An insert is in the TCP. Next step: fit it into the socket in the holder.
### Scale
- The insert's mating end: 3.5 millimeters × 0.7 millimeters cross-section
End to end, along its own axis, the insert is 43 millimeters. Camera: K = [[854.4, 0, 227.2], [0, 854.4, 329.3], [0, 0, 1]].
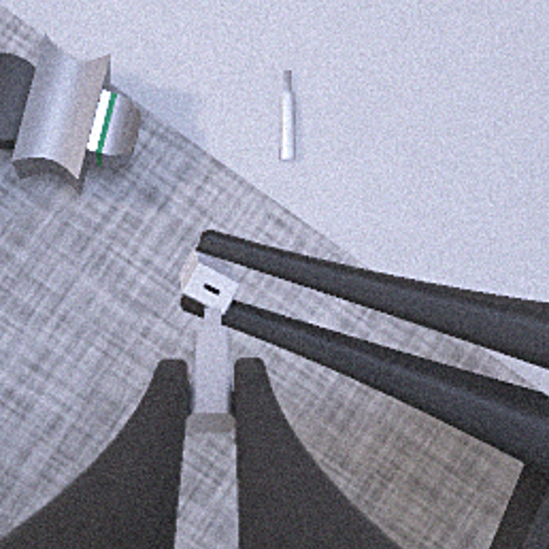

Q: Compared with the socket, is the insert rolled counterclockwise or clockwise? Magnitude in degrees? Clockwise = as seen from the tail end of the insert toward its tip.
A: Hard to tell from this view: somewhere between 3.0° counterclockwise and 35.0° counterclockwise. I'd look again from closer, or from another side.

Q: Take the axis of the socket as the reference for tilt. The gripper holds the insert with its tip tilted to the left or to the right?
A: The tip is tilted to the right.

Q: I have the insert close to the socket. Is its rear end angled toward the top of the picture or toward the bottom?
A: Bottom

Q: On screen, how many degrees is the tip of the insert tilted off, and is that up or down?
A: 12.2°, up

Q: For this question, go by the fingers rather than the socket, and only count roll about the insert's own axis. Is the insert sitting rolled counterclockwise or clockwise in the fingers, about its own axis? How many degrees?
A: Can't tell exactly from this view: probably between 7.0° clockwise and 26.0° counterclockwise. I'd look again from closer, or from another side.

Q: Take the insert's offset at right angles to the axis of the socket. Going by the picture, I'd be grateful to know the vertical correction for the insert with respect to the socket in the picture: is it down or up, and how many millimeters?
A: Up, 1.8 mm

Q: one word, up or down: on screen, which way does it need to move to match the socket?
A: up

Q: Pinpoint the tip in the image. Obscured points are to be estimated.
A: (212, 308)

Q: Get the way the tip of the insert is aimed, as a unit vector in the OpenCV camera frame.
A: [-0.01, -0.46, 0.89]

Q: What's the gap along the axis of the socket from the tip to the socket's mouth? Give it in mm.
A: Can't tell exactly when looking along the axis: about 2 to 22 mm. A look from the side would help.

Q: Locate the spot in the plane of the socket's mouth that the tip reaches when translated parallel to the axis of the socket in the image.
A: (209, 297)

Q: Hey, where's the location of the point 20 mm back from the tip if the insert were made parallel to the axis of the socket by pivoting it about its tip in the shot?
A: (220, 333)
